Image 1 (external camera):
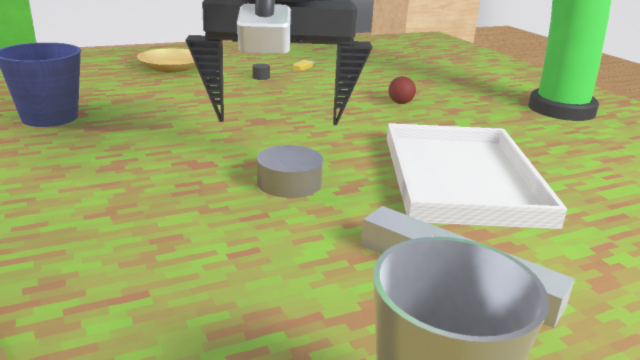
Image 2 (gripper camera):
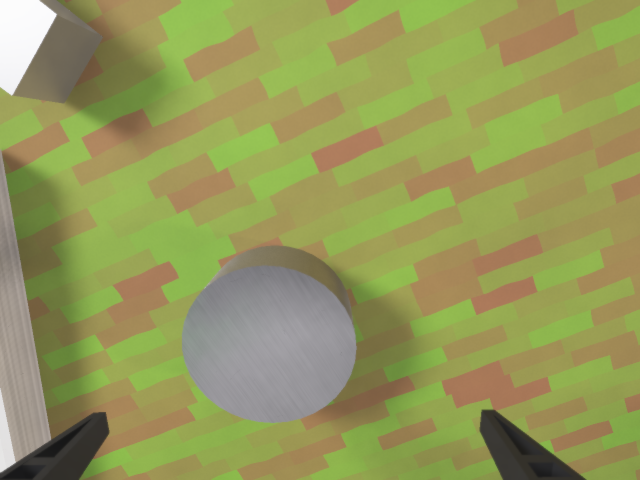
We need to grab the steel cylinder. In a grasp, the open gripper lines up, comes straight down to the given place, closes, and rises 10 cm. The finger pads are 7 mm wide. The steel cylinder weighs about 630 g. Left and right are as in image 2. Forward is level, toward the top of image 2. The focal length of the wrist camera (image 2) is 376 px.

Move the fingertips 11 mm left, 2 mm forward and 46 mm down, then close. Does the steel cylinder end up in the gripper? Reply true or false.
true

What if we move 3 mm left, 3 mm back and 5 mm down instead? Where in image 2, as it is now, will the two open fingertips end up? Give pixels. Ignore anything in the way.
[107, 417] and [459, 415]

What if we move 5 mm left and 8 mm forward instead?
[83, 395] and [463, 392]

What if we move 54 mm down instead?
[181, 328] and [427, 326]

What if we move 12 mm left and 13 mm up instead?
[27, 461] and [451, 459]
